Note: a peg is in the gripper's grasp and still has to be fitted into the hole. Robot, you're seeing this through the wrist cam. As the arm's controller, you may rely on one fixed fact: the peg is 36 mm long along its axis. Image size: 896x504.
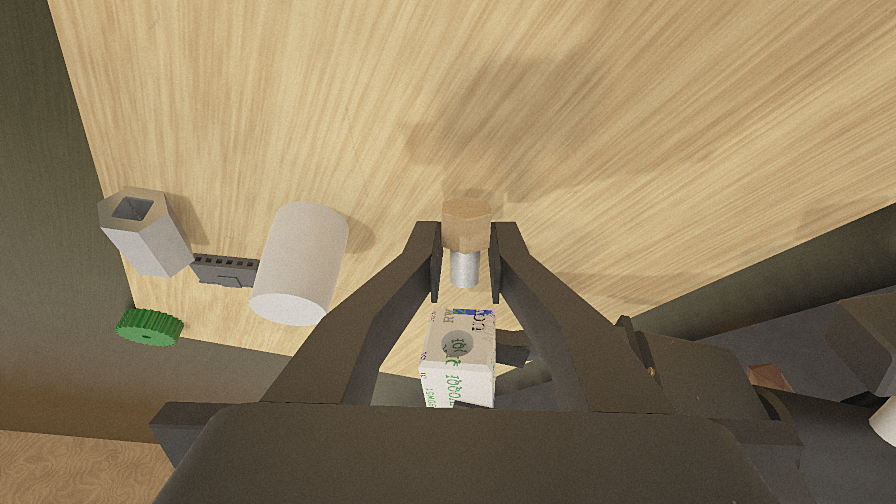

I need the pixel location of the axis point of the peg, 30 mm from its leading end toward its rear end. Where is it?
(466, 221)
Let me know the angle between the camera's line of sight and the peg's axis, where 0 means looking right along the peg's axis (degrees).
53.5°
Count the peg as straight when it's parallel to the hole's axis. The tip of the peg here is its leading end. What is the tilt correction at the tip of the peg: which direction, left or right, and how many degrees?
Right, 5.0°
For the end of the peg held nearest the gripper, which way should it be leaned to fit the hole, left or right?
left
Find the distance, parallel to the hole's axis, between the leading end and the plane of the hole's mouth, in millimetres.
23 mm
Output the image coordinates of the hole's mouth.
(457, 342)
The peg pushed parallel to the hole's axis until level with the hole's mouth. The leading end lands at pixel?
(467, 316)
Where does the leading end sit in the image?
(464, 280)
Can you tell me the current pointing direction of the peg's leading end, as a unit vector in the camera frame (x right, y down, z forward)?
[0.00, 0.85, 0.53]
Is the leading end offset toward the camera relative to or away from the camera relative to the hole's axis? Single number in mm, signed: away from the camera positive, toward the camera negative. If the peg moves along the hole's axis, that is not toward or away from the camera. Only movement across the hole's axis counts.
15
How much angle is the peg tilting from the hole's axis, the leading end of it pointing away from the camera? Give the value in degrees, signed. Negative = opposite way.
-5.2
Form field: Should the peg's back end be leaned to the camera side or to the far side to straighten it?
The back end should be leaned 5.2° to the camera side.
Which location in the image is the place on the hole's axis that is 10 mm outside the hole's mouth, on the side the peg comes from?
(455, 328)
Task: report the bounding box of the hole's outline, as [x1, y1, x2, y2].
[440, 330, 474, 356]
